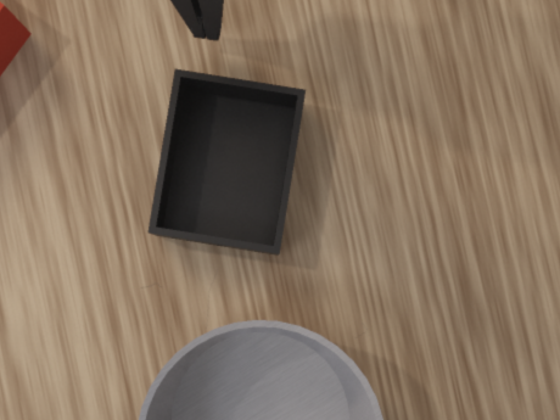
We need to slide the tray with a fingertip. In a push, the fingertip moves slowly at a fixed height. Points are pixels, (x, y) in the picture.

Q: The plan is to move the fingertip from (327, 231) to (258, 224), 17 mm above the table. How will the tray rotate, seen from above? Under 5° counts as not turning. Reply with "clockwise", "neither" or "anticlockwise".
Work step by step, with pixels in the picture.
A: In the picture, it goes mostly left.
The center of mass is at (228, 166).
The push's line passes below the center of mass.
Pushing left, below the center of mass, turns it clockwise.
Answer: clockwise
